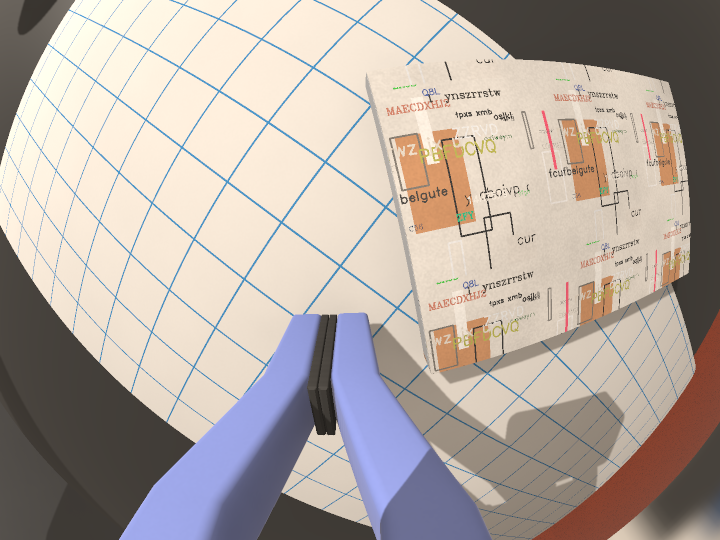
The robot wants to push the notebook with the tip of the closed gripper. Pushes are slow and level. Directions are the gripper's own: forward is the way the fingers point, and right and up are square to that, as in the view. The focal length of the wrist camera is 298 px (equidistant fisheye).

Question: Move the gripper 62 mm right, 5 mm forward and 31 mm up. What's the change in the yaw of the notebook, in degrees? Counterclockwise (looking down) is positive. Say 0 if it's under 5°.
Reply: 0
